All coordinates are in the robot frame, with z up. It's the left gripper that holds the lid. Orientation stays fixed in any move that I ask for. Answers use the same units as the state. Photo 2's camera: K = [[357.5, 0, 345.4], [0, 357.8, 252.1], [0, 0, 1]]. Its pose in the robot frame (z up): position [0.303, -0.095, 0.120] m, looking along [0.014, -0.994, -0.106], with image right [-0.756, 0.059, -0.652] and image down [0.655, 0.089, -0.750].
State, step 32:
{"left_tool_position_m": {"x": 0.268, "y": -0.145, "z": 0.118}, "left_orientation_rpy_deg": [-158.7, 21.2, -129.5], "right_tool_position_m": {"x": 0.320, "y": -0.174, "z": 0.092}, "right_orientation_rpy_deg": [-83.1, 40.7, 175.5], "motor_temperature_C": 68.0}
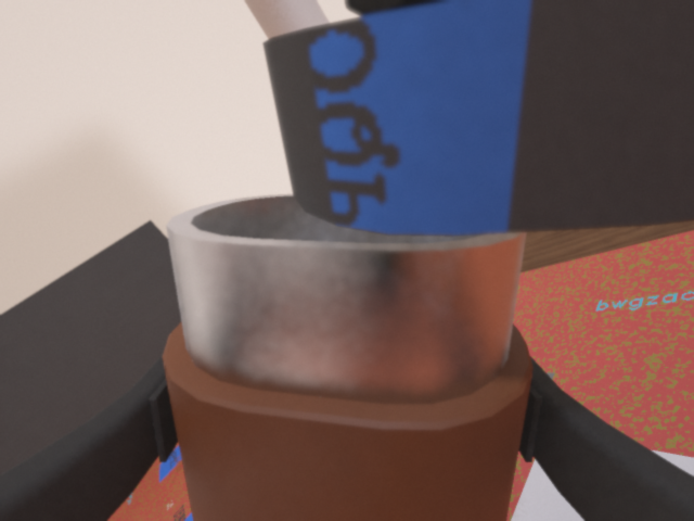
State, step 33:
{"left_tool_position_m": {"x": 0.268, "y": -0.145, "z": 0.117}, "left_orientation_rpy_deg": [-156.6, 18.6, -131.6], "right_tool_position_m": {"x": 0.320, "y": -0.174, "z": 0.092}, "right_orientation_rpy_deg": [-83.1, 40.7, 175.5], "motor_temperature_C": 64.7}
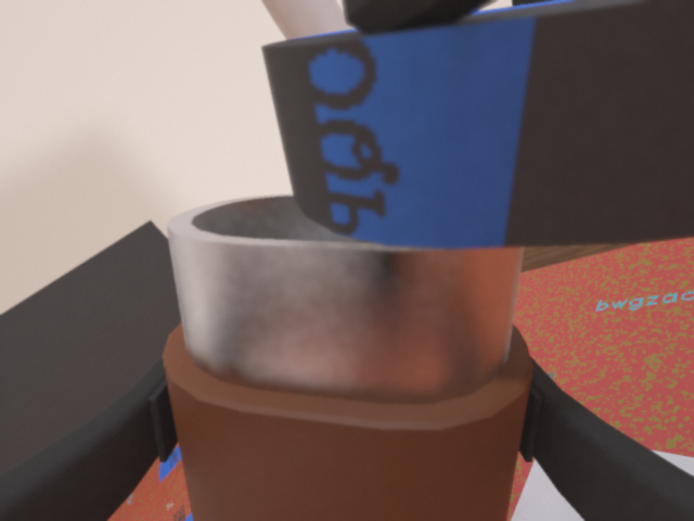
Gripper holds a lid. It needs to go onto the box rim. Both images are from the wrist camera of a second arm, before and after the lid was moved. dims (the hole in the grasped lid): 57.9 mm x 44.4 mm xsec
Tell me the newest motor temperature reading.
64.7 C

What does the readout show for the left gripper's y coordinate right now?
-0.145
